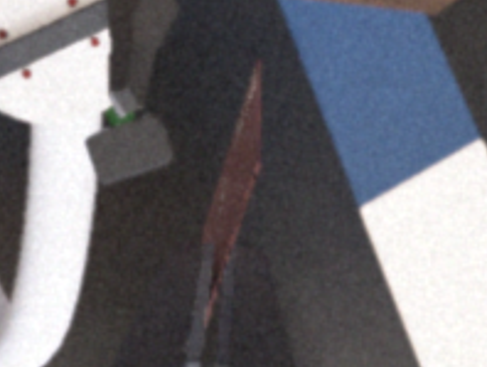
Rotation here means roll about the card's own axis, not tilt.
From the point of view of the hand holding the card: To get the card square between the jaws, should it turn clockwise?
No

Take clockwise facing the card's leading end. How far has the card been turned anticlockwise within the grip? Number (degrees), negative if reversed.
10.7

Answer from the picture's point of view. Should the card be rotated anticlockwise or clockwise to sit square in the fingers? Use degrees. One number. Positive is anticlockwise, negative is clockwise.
10.7
